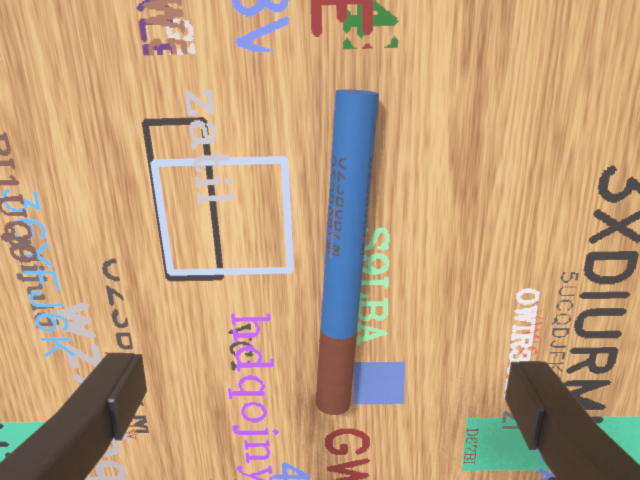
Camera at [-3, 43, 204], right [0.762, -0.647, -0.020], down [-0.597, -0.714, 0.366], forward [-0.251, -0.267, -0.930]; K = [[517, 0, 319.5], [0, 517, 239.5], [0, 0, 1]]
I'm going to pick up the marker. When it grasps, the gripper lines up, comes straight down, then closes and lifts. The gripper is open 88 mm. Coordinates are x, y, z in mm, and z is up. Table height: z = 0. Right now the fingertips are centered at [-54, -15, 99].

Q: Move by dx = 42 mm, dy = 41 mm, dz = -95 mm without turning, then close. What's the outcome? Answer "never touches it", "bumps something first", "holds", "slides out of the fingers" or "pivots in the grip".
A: holds
